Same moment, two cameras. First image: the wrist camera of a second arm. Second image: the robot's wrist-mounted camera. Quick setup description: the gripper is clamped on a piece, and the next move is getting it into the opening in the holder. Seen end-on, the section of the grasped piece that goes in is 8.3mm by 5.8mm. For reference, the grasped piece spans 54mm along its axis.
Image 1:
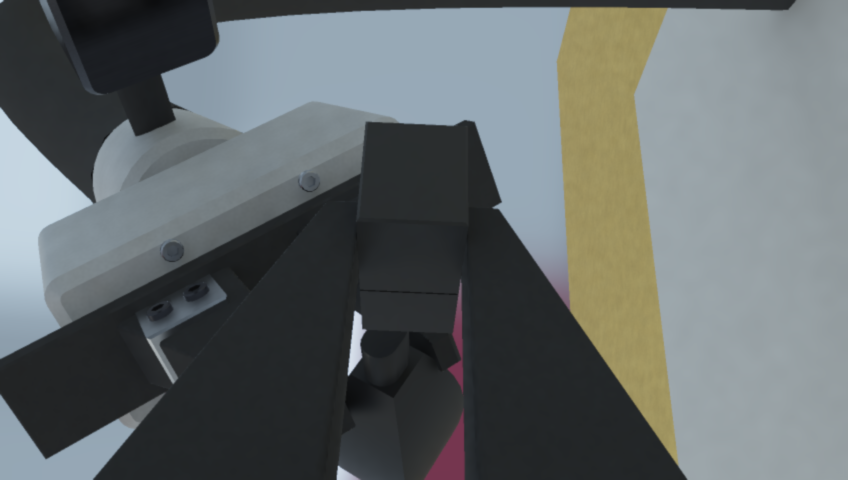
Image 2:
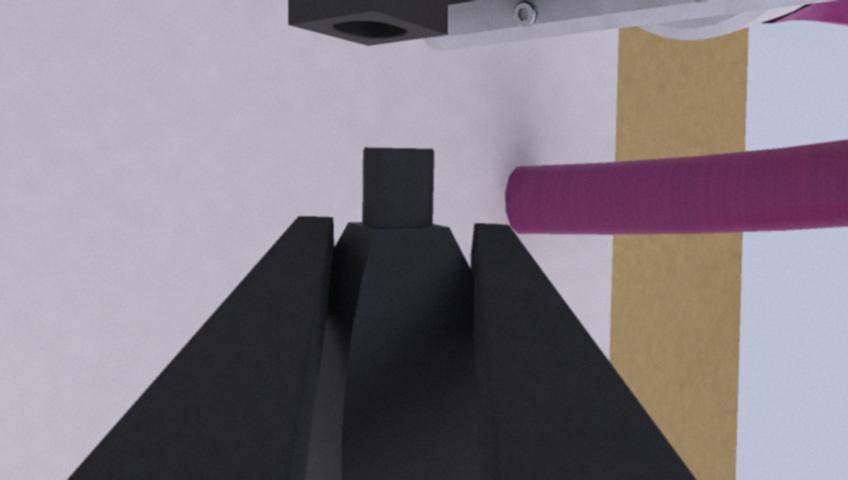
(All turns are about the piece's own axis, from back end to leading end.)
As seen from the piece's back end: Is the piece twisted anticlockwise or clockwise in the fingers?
clockwise
